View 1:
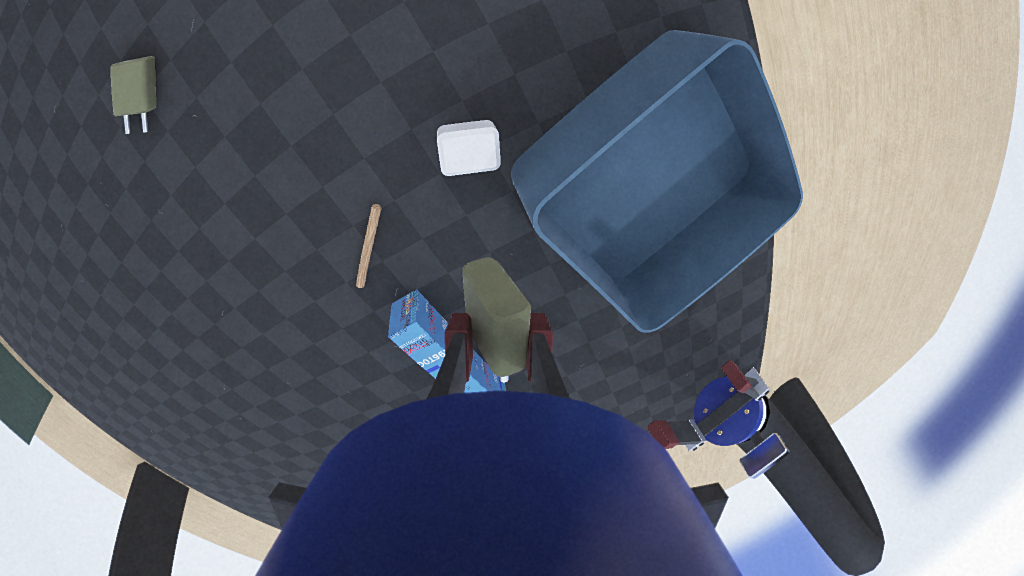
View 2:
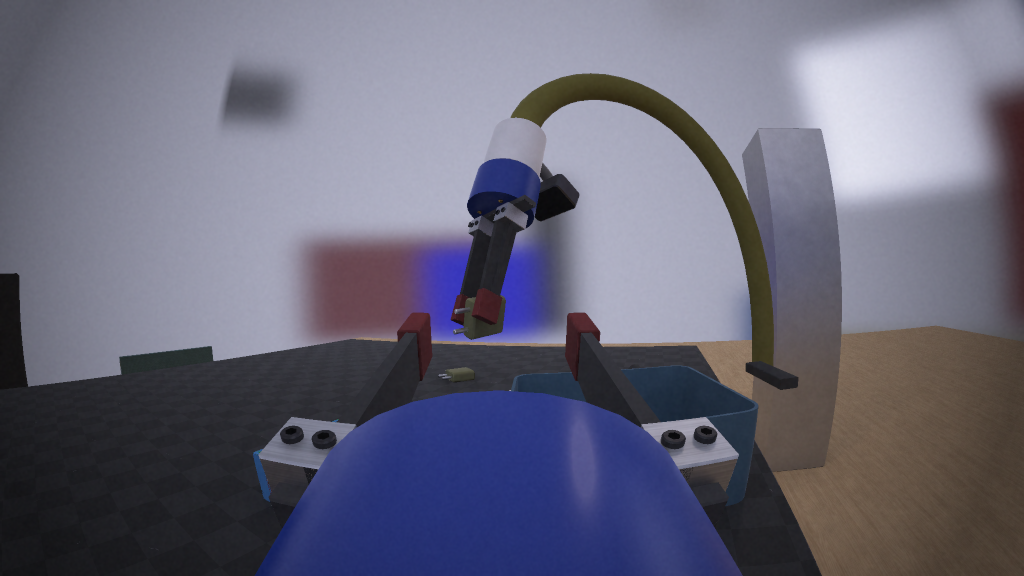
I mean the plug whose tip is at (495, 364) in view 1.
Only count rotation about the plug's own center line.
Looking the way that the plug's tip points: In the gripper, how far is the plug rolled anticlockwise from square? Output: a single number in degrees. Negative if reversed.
25
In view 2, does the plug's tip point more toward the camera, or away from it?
toward
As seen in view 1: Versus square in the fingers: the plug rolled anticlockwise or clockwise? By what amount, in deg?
25° anticlockwise
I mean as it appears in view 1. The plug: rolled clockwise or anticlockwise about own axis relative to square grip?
anticlockwise
